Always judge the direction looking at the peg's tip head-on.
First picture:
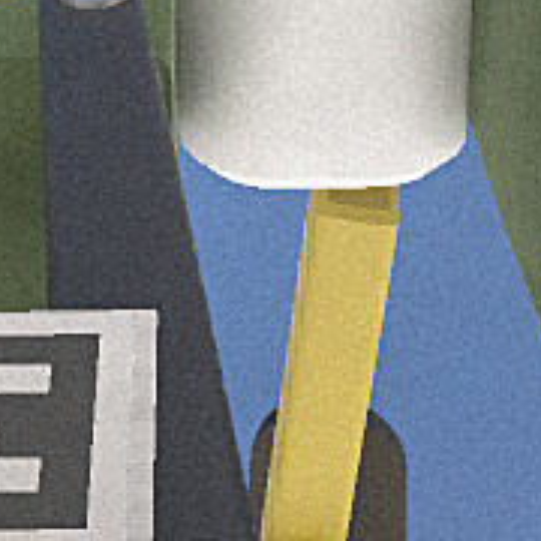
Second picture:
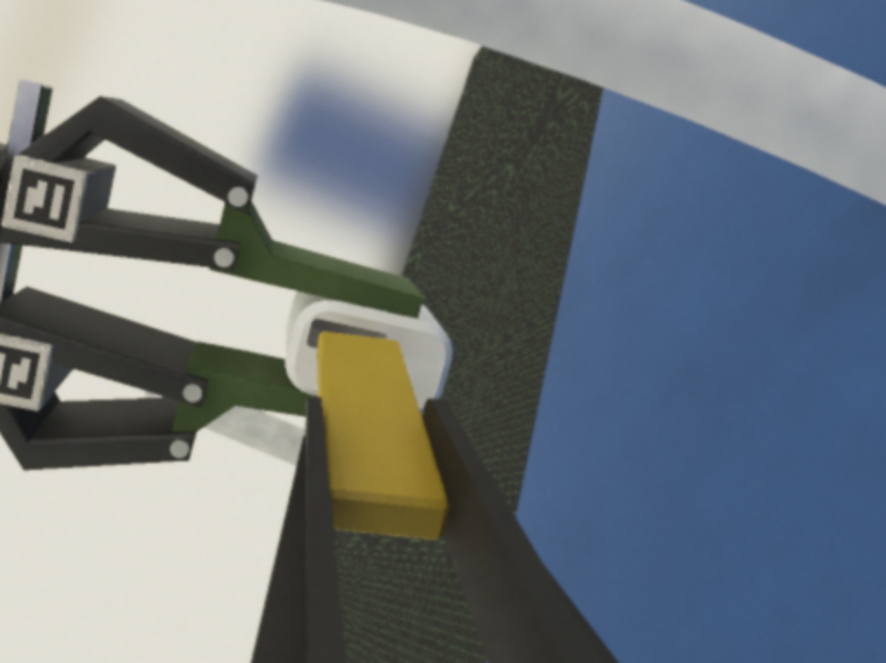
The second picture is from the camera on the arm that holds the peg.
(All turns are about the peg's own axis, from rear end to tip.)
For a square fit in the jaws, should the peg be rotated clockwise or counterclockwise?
Clockwise
